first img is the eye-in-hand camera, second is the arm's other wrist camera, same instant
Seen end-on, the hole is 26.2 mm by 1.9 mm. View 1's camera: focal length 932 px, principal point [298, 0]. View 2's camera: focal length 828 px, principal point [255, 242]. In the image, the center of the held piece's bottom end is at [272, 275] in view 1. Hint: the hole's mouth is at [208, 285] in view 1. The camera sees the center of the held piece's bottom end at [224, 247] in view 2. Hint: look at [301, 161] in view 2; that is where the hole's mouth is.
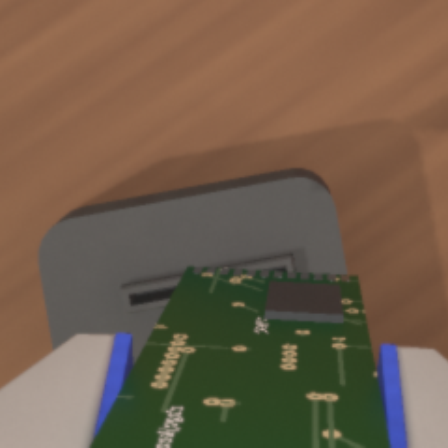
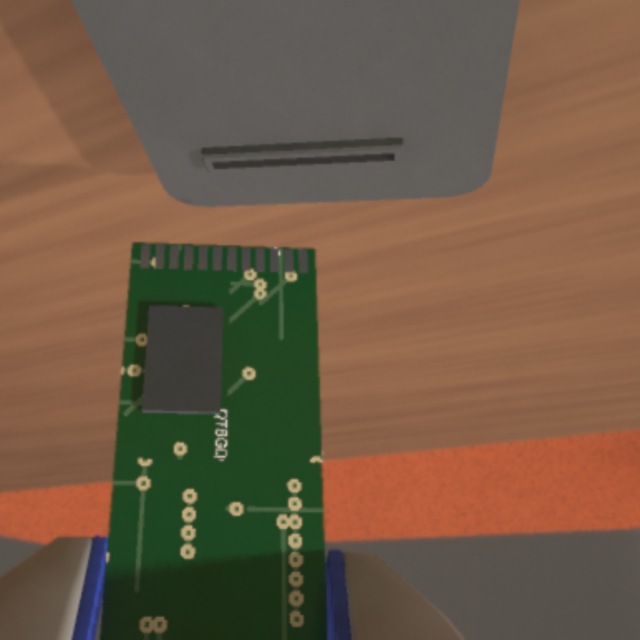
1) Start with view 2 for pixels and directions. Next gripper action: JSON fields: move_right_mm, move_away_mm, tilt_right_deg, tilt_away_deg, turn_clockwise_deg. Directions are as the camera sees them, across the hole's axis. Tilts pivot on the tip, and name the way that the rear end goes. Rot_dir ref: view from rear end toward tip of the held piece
{"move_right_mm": 10.4, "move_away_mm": -4.7, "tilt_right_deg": -2, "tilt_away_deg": -1, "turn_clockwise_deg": -13}
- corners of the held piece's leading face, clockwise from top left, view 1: [187, 265], [357, 275], [357, 285], [187, 276]
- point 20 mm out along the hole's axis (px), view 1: [199, 324]
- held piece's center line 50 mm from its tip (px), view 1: [250, 406]
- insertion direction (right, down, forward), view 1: [-0.03, 0.03, 1.00]
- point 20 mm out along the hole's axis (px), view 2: [298, 288]
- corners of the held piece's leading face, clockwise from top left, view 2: [131, 241], [315, 247], [314, 252], [132, 246]
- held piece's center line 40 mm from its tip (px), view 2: [216, 546]
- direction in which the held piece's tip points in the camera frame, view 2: [0.00, -0.89, 0.46]
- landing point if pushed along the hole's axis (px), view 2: [229, 175]
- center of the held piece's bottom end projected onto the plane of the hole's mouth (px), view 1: [272, 256]
